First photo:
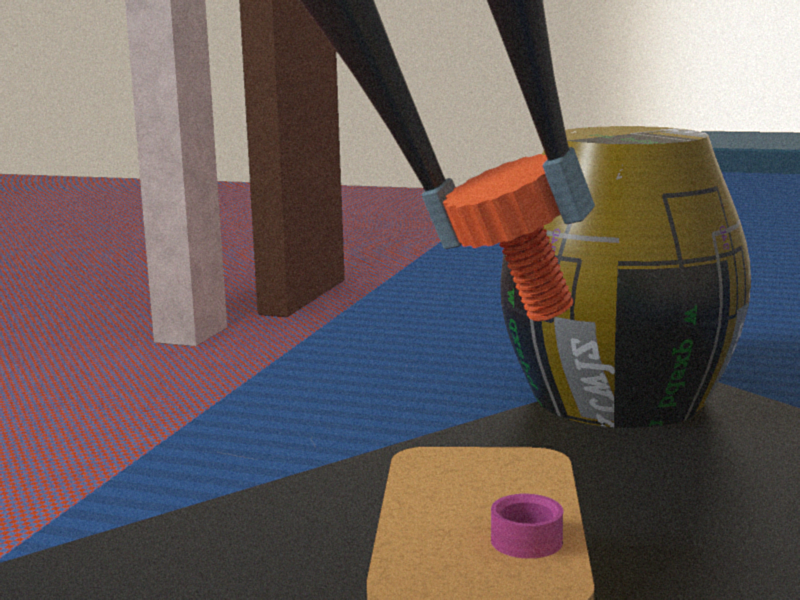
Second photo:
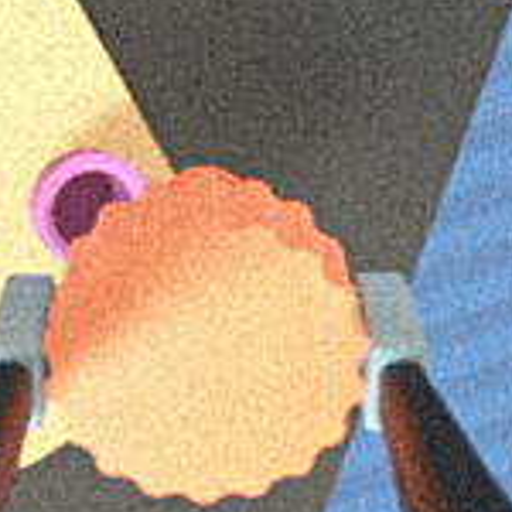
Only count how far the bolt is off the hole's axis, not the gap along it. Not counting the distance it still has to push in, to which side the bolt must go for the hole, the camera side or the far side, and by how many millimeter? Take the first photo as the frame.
To the camera side, 4.7 mm.
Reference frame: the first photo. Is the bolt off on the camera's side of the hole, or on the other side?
the other side
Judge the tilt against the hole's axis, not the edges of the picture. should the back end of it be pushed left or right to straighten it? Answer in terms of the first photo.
right
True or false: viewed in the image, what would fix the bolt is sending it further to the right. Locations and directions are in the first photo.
False
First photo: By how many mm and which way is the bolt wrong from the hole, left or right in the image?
5.4 mm right
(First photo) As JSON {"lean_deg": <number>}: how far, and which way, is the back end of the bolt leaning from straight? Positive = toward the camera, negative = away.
{"lean_deg": 7}
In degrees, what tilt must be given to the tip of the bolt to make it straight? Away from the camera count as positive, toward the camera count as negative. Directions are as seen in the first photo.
-7°
